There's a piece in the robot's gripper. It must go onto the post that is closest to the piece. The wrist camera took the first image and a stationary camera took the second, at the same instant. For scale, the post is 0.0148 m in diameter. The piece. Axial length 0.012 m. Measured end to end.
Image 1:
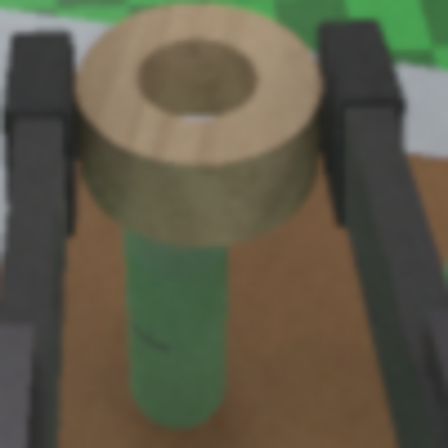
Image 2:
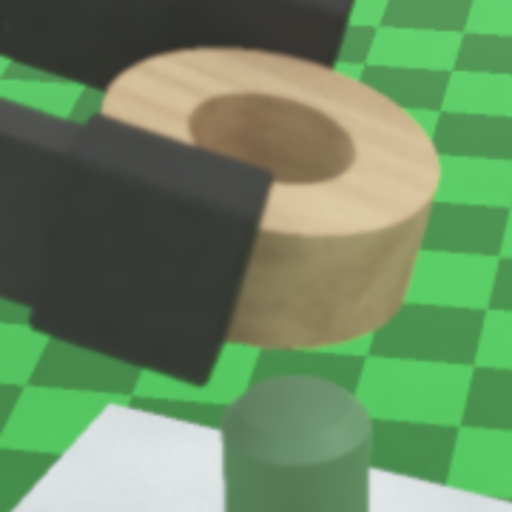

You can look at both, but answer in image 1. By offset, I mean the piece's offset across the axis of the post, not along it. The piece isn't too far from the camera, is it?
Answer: No, it isn't.
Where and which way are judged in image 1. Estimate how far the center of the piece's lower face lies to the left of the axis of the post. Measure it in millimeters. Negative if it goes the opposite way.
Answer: -3.1
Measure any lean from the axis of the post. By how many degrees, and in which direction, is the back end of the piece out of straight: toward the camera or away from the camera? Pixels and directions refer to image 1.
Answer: 12°, away from the camera
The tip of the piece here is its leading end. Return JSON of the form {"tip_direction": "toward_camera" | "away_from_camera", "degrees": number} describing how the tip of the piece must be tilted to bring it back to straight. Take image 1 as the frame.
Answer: {"tip_direction": "away_from_camera", "degrees": 12}
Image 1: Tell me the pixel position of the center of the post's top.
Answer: [175, 220]
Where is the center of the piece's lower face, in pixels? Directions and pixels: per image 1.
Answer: [198, 157]
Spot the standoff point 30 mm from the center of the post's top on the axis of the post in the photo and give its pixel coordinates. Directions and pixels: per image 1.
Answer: [174, 74]
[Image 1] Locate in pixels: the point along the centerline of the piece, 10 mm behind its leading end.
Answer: [197, 92]
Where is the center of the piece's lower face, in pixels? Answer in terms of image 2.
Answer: [246, 251]
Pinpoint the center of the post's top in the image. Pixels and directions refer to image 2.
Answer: [295, 405]
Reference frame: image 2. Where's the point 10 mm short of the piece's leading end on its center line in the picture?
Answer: [267, 159]
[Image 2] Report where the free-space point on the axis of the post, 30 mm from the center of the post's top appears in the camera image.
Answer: [291, 130]
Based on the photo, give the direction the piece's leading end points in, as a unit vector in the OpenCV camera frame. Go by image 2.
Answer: [-0.20, 0.77, 0.61]
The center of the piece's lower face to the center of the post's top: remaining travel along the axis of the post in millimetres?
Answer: 18.6 mm
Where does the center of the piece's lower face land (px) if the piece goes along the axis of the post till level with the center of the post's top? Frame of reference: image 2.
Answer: [251, 417]
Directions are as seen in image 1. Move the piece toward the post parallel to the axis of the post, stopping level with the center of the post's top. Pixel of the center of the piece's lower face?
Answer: [198, 244]
